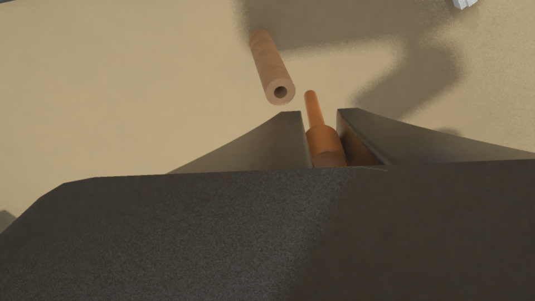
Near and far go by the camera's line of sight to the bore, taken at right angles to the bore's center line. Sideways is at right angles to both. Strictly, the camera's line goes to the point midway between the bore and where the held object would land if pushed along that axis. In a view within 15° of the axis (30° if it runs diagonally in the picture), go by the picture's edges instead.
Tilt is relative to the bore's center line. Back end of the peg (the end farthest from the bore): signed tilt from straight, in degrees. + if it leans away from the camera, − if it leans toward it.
-14°
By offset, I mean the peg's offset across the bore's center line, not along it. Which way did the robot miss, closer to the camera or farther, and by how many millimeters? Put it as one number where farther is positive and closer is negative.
+7 mm
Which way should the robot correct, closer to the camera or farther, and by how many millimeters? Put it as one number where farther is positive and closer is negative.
-7 mm
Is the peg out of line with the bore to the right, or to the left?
right
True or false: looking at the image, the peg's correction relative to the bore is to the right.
False
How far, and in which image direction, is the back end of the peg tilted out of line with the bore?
6° to the left
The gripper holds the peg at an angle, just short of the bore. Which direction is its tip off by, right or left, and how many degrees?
Right, 6 degrees
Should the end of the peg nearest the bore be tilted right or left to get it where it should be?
left
